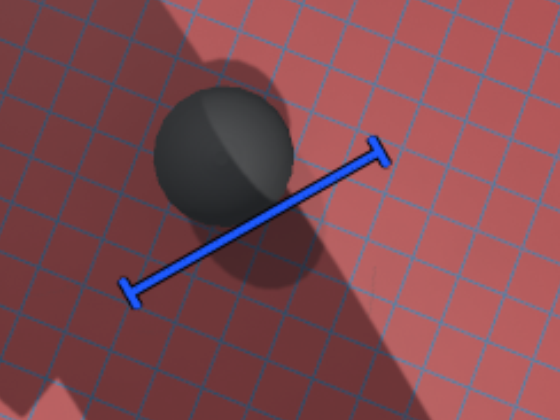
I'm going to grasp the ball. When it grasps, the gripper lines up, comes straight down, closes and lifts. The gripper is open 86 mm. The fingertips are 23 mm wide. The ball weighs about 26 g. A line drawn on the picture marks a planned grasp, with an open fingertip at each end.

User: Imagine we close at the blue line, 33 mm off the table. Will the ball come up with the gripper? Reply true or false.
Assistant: false
